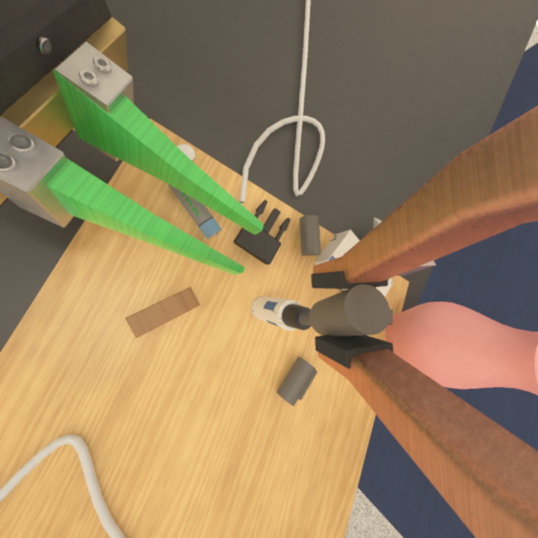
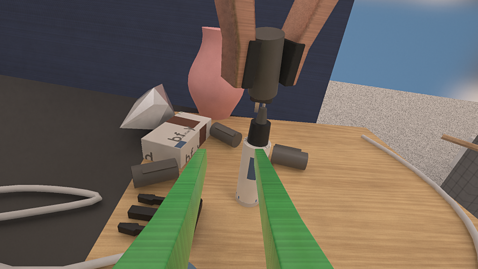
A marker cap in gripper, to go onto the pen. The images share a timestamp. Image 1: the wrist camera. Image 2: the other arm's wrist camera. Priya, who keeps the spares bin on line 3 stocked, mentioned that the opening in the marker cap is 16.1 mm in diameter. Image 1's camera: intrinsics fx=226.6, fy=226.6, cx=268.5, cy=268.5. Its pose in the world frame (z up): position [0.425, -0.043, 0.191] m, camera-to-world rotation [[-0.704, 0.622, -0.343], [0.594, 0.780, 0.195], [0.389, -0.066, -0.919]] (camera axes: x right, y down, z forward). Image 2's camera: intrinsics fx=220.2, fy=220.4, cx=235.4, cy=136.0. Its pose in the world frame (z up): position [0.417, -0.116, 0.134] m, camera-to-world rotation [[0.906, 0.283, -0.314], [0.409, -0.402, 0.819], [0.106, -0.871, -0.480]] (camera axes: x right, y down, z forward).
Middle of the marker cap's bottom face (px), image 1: x=326, y=317
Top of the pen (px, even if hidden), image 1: x=314, y=321
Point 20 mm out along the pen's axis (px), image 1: x=338, y=327
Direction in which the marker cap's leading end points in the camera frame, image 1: [-0.19, 0.29, 0.94]
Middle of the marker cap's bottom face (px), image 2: x=262, y=91
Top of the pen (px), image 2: x=263, y=108
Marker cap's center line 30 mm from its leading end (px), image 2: x=266, y=44
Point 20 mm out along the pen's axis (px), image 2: x=268, y=78
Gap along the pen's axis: 11.4 mm
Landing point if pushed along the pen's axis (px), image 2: x=259, y=108
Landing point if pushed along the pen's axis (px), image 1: x=313, y=315

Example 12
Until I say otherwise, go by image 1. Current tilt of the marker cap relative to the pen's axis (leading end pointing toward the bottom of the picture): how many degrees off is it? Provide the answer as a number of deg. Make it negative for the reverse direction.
10

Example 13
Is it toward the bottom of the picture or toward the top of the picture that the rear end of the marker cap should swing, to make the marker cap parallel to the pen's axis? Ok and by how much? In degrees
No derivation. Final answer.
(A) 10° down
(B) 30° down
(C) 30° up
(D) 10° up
A

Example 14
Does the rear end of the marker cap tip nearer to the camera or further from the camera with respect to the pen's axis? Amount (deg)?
Nearer, 14°

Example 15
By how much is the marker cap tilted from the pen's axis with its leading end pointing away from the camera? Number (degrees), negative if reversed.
14

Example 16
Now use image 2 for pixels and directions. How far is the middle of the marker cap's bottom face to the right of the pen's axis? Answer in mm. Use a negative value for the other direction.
-2.5
